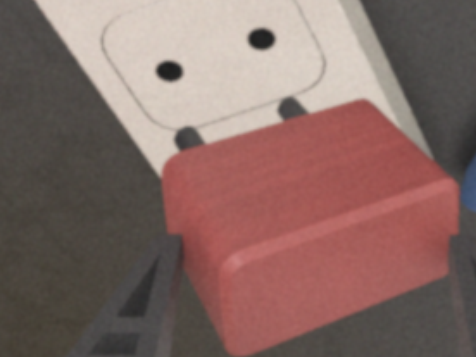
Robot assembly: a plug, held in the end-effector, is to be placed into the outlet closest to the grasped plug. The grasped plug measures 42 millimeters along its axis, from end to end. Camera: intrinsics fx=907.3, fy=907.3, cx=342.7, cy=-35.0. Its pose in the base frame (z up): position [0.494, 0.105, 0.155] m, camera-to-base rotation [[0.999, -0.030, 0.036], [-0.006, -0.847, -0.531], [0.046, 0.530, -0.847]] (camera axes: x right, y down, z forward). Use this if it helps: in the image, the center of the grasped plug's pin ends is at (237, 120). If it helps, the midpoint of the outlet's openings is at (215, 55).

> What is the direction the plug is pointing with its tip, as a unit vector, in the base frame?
[-0.42, -0.14, -0.90]

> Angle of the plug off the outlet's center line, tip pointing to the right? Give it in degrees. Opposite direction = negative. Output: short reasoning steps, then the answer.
Tip at (237, 120)
30 mm back along its center line: (312, 219)
If it were straight, that would be at (226, 259)
The difference has a component of 81.2 px to the right
At about 6.81 px/mm, that's 81.2 / 6.81 = 11.9 mm
Its tail end leans asin(11.9 / 30) = 23° that way, so its tip points to the left
Answer: -23

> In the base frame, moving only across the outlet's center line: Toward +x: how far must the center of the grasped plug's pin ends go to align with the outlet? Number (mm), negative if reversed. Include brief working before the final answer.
Move to the right ≈ -5.1 mm, along [0.99, -0.15, 0.00]
Move away from the viewer ≈ -1.6 mm, along [-0.15, -0.99, 0.00]
x: -5.1 × 0.99 + -1.6 × -0.15 = -4.8 mm
Answer: -4.8

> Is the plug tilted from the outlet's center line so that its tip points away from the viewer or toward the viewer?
Away

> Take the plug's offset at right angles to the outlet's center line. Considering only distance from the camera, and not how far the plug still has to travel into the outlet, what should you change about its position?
Move it closer to the camera

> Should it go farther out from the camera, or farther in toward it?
Farther in toward the camera, 1.6 mm.

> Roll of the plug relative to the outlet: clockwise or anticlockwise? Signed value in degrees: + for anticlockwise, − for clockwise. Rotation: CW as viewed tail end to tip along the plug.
-23

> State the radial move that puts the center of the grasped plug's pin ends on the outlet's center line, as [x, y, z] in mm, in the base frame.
[-4.8, 2.3, 0.0]

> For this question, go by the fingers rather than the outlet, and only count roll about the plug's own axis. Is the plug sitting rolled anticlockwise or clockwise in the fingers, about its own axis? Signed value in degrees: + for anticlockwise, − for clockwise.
2
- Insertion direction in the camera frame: [-0.05, -0.53, 0.85]
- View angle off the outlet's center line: 38°
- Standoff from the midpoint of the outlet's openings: 15.7 mm
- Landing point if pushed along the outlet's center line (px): (241, 64)
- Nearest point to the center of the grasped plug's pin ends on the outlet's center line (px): (208, 111)
